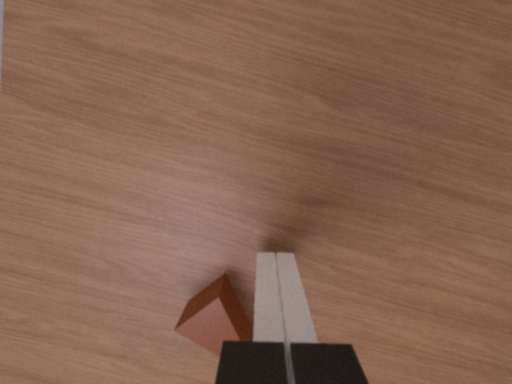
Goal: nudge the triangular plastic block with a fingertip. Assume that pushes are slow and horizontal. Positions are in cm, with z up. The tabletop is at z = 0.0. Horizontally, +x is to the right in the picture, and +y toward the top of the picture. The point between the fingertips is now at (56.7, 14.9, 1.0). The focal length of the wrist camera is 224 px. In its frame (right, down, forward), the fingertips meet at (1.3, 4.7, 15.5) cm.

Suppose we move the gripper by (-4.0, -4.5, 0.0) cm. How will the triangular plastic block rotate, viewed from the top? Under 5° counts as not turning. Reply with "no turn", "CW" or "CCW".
CCW

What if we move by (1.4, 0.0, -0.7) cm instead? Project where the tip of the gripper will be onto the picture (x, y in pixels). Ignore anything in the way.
(293, 255)

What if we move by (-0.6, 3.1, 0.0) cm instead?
(267, 217)
